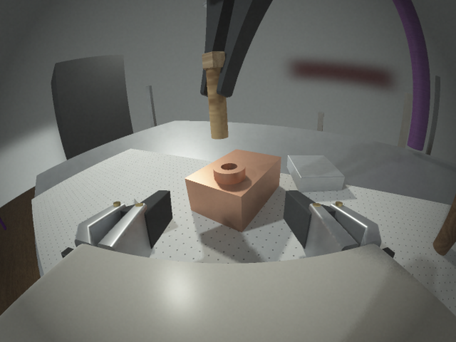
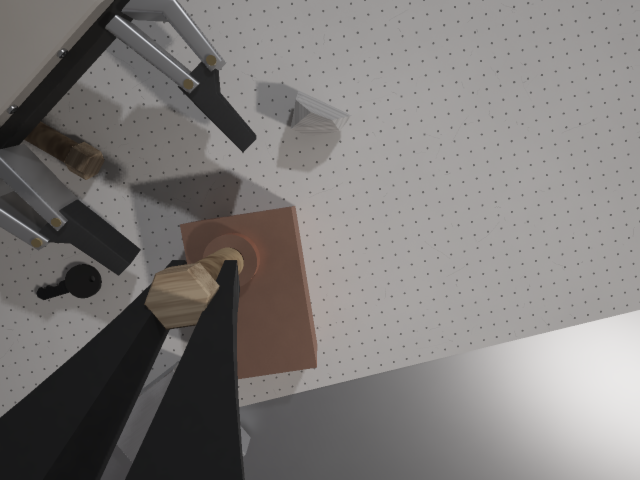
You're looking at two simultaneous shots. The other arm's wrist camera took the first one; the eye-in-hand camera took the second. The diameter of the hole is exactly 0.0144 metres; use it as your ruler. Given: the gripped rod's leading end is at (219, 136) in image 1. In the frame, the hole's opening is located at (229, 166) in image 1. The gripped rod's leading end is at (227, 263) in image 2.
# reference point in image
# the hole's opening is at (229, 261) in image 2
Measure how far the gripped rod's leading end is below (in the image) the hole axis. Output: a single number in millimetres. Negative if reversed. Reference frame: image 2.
-3.5
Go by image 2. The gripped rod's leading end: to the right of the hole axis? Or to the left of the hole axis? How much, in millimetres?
4.9 mm right
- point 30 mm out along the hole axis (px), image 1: (227, 132)
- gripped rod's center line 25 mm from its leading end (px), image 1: (217, 106)
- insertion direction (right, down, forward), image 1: [0.06, 0.90, 0.43]
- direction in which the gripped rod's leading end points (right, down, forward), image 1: [0.06, 0.90, 0.43]
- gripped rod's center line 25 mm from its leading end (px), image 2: (213, 273)
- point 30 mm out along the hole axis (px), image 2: (215, 272)
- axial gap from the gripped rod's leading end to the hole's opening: 26.4 mm
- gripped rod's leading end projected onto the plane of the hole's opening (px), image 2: (239, 254)
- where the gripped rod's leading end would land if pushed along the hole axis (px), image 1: (222, 166)
